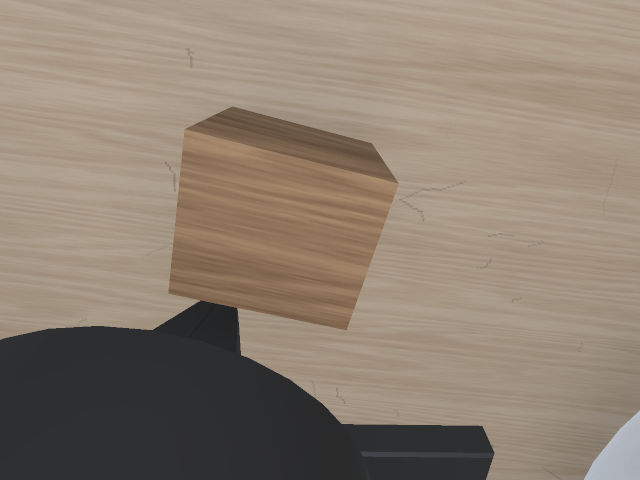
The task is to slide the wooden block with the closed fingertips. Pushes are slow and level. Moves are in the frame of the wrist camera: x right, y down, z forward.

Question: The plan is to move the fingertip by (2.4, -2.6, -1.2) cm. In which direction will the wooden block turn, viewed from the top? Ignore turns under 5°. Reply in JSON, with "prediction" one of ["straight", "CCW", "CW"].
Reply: {"prediction": "CCW"}

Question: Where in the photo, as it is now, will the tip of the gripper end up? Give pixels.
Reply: (305, 219)

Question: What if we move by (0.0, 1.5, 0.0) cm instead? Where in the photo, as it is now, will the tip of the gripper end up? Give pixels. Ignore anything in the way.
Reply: (225, 360)

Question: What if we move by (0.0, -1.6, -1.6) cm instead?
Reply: (209, 257)

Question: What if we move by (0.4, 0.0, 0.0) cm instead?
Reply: (239, 309)
